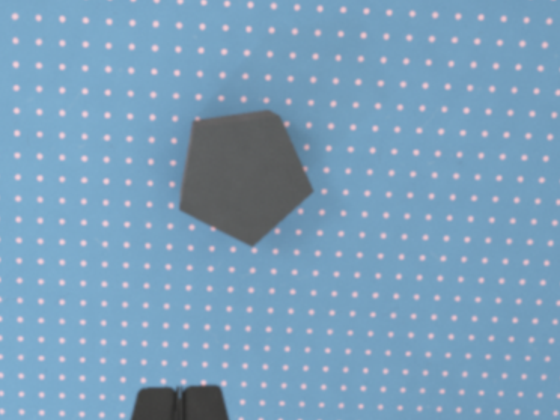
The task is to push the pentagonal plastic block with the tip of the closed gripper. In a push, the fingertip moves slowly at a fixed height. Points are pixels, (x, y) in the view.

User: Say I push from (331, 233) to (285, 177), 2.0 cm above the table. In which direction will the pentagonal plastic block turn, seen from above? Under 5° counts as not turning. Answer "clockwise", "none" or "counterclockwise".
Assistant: counterclockwise
